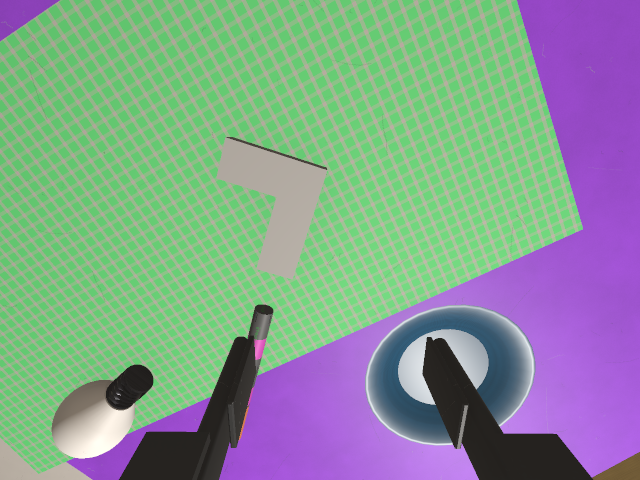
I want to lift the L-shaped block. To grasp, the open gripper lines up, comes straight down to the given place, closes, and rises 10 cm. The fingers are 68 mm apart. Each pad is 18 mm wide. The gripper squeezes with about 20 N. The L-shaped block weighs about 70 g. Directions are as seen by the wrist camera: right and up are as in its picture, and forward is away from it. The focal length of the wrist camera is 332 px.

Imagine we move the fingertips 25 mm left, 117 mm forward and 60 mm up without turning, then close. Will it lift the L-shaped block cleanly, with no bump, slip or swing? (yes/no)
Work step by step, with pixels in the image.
Open fingertips: (252, 221) and (342, 222)
Their height above the table: 12 mm
Way in: clear.
The fingers overlap it by 8 mm from their tips.
Width at the pads: 32 mm
Once gripped, the pads press on it head-on.
Weight: about 70 g
Center of mass: (279, 201), 17 mm horizontally from the middle of where it's gripped
The pads can hold that.
Answer: yes

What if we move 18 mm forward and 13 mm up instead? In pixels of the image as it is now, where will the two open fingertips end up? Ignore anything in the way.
(262, 313) and (411, 314)

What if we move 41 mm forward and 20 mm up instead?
(270, 289) and (399, 290)

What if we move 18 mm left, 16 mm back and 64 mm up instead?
(193, 187) and (386, 189)
